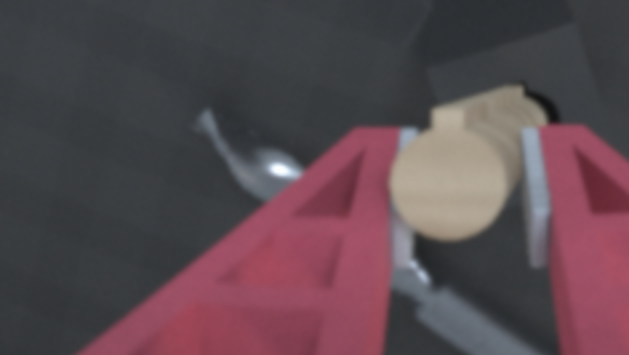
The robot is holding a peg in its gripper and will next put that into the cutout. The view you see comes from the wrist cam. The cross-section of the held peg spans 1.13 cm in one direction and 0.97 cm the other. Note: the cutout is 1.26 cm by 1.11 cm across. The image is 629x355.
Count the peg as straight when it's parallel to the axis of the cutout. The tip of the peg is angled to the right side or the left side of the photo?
It is angled to the right side.
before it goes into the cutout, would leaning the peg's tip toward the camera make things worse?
no
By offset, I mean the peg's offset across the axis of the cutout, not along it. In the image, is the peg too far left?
Yes
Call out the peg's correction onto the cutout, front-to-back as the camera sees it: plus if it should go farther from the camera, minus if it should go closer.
+2 mm
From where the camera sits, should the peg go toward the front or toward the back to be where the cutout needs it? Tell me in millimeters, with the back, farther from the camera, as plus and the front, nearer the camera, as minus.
+2 mm
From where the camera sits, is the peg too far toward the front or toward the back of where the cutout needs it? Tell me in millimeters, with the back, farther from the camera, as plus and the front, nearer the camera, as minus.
-2 mm
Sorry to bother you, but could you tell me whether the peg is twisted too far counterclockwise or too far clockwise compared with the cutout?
Clockwise
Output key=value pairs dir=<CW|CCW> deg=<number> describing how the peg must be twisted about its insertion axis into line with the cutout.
dir=CCW deg=17
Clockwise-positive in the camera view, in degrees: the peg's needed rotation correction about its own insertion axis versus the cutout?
-17°
